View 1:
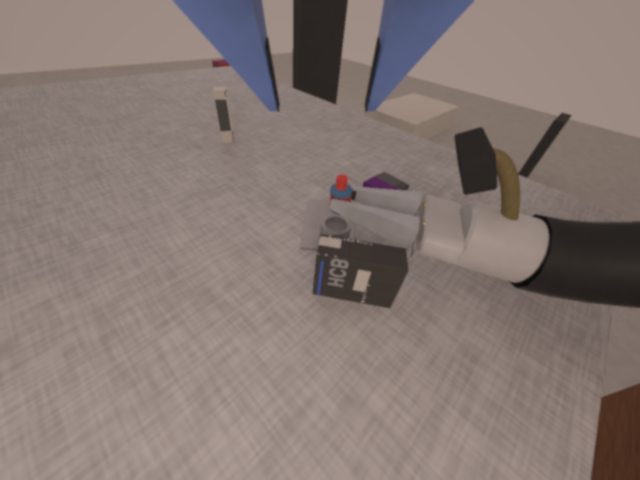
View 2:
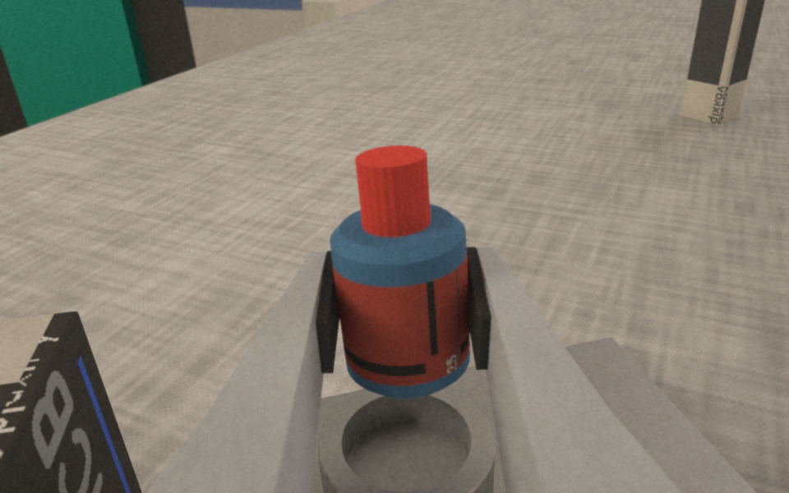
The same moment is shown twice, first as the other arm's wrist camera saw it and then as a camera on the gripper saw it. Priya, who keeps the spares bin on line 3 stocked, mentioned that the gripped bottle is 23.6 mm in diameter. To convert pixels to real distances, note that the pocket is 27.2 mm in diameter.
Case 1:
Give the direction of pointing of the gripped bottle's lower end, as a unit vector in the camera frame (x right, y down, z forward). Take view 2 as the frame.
[0.08, 0.90, 0.42]
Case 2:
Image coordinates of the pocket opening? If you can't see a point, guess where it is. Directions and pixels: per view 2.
[406, 437]
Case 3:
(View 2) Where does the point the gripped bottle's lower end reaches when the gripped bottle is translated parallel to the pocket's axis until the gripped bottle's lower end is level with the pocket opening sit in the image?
[411, 442]
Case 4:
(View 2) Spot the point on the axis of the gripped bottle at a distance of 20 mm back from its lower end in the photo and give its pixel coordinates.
[400, 273]
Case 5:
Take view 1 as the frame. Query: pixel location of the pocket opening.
[336, 223]
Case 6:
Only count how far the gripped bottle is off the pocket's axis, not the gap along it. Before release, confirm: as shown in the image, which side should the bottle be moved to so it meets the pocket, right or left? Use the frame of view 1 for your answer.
Left
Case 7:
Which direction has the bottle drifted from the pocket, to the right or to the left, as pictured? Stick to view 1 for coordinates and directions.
It has drifted to the right.
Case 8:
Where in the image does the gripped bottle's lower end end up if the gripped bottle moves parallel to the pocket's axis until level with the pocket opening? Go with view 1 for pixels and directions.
[337, 223]
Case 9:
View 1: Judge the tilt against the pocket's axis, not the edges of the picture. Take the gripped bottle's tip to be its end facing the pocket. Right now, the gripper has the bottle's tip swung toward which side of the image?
Right
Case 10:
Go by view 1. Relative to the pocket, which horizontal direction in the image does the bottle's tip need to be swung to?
Left
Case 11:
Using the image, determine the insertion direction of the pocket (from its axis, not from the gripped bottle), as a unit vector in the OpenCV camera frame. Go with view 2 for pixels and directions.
[0.05, 0.87, 0.49]
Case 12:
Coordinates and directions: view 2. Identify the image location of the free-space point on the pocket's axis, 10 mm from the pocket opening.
[404, 402]
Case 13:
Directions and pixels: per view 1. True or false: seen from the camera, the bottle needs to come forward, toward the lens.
True
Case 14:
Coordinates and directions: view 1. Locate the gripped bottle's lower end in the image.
[339, 209]
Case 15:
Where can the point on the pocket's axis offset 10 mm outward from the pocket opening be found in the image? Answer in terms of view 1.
[337, 217]
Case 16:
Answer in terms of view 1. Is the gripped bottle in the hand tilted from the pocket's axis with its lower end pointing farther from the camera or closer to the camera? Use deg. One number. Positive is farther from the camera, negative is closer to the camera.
1
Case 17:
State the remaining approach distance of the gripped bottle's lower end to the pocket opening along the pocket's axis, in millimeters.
20.6 mm
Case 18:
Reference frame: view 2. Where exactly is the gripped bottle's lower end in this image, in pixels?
[408, 365]
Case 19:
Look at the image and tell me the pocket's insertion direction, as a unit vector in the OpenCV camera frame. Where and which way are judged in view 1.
[-0.08, 0.72, 0.69]
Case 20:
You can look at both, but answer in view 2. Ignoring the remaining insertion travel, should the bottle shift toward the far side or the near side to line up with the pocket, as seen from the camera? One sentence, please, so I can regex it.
It should shift toward the far side.
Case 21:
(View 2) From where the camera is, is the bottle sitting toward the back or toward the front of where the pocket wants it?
front
